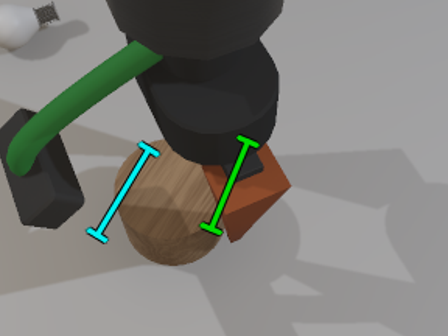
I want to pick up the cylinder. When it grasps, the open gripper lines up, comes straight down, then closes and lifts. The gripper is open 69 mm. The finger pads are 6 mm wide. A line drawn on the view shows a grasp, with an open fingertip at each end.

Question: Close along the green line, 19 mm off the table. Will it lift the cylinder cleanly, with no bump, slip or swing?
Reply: No.
